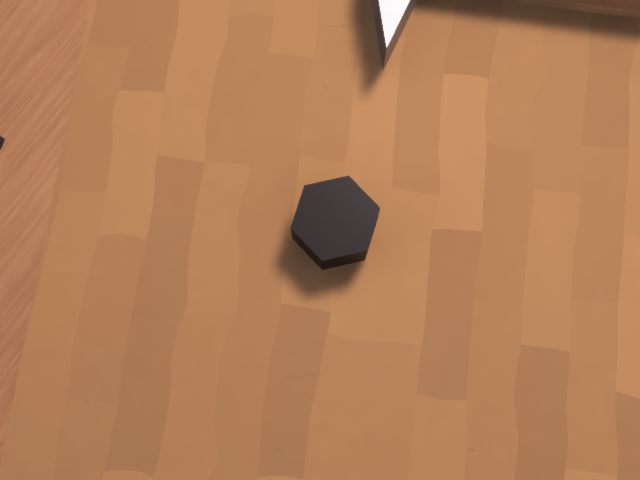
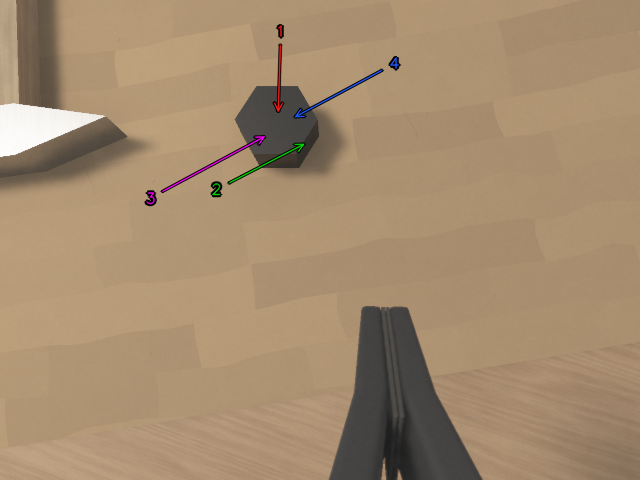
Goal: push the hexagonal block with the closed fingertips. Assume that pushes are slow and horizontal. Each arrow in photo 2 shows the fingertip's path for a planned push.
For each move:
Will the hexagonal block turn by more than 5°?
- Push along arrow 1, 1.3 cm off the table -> No.
